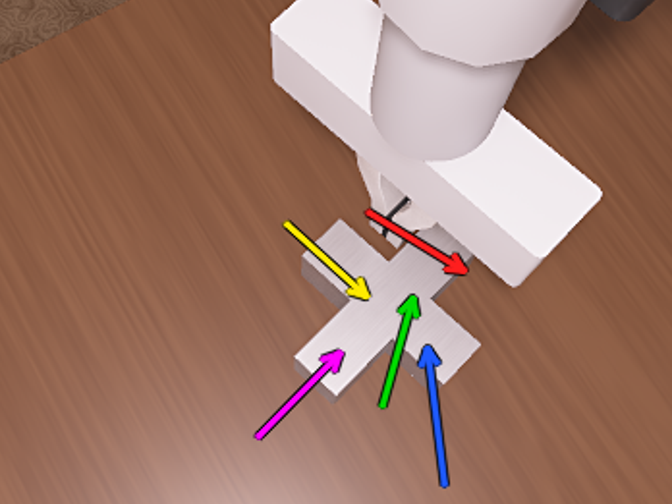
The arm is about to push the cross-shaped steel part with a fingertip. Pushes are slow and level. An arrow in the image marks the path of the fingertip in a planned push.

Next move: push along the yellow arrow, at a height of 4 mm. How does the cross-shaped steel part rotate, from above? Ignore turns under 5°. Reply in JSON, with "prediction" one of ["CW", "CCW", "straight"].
{"prediction": "straight"}
